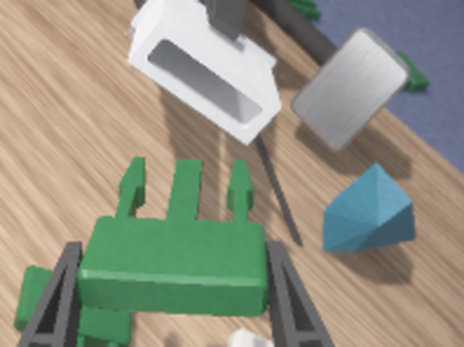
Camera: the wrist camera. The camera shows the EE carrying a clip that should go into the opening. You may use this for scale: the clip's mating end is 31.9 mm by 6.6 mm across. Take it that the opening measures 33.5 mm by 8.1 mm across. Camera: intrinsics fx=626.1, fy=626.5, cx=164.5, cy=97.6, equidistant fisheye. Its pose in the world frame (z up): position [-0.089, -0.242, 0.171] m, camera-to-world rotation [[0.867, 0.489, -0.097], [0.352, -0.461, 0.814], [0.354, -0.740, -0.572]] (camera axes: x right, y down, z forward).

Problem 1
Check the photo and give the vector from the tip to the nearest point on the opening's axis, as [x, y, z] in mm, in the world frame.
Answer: [-3.8, 2.5, 17.7]

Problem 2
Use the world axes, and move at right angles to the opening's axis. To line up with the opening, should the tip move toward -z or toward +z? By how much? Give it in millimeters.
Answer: 17.7 mm +z

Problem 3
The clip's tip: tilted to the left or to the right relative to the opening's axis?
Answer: right

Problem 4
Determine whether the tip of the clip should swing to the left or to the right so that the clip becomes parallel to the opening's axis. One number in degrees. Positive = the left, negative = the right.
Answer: 3

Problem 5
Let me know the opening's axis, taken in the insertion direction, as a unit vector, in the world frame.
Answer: [-0.26, 0.95, -0.19]

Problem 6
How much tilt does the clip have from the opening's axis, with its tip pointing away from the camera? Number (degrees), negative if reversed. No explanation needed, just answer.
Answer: 3

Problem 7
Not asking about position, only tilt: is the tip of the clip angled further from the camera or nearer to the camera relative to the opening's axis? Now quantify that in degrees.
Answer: 3° further

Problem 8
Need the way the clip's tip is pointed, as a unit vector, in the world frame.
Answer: [-0.18, 0.96, -0.21]

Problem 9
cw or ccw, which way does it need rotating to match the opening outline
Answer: cw

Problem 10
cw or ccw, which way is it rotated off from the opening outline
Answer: ccw

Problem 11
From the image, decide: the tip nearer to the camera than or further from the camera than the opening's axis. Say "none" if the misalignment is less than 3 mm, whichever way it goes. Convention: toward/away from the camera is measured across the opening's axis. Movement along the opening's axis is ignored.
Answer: further

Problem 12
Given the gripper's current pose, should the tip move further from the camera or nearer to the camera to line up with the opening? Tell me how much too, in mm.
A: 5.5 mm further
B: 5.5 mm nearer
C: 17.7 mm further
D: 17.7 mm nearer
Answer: D

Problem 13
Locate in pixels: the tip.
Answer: (189, 169)

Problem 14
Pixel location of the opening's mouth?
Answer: (206, 84)

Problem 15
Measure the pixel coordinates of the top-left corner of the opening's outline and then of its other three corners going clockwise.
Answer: (163, 35), (265, 109), (245, 130), (144, 59)

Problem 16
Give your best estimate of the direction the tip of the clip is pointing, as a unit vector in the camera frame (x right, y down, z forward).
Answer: [0.10, -0.37, 0.92]

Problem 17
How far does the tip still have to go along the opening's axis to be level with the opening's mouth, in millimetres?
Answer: 13.0 mm

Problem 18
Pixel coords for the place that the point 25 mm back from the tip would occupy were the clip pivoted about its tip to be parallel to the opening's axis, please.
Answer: (188, 229)

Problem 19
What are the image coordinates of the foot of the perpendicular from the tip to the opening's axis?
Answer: (206, 106)

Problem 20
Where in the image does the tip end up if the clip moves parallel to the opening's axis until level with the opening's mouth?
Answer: (190, 144)
